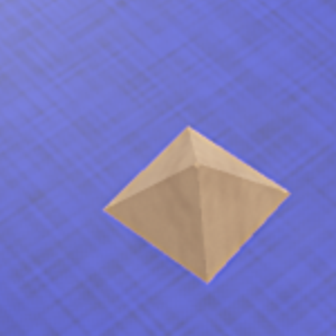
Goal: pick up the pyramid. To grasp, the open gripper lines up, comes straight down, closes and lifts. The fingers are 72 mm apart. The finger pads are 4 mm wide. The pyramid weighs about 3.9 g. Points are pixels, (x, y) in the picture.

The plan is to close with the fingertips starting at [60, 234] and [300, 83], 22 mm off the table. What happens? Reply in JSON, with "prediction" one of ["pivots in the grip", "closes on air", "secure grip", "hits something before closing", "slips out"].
{"prediction": "closes on air"}
